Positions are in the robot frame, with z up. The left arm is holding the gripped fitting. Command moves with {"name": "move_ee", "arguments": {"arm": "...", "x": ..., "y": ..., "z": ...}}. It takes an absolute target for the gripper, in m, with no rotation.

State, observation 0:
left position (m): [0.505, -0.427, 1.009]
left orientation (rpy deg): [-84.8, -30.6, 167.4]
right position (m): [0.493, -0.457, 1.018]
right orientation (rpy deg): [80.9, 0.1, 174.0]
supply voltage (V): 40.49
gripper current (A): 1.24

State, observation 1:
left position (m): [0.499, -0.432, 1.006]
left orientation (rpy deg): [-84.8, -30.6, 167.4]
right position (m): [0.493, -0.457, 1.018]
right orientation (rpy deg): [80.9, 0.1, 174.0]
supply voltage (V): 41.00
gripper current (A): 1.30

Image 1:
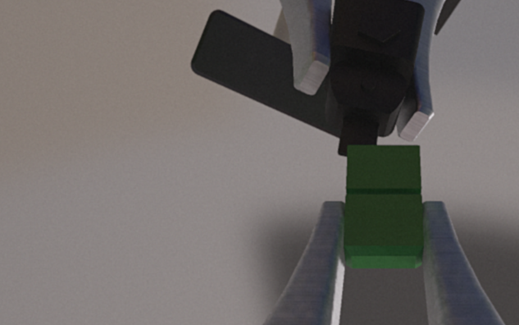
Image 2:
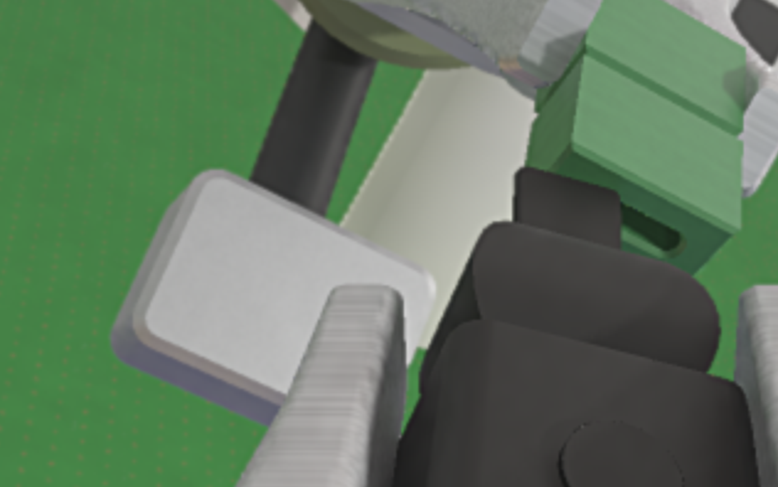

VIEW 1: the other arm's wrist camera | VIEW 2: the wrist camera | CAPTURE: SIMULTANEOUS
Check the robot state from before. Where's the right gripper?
[0.493, -0.457, 1.018]
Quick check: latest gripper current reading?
1.30 A
